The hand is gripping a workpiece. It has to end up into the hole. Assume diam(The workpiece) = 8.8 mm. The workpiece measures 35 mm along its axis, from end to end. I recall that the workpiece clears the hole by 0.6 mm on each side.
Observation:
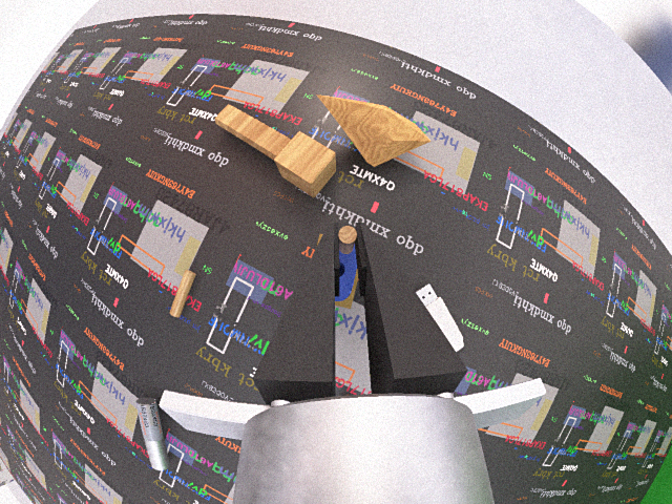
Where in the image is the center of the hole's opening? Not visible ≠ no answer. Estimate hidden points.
(336, 269)

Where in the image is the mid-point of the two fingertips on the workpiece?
(346, 235)

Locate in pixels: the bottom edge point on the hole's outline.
(336, 277)

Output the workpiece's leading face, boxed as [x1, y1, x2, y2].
[339, 239, 353, 254]

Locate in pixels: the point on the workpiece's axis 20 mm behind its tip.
(346, 240)

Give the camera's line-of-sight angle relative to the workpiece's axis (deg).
9.8

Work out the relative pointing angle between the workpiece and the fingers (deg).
43.4

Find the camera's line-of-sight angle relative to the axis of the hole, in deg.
5.1

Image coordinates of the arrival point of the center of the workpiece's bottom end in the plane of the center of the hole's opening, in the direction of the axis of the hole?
(346, 247)

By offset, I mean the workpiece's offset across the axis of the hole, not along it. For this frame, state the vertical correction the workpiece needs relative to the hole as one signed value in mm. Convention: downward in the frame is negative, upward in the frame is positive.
-13.6 mm

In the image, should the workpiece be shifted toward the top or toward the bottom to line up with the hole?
Toward the bottom

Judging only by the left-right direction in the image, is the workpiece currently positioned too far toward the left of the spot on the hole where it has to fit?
No
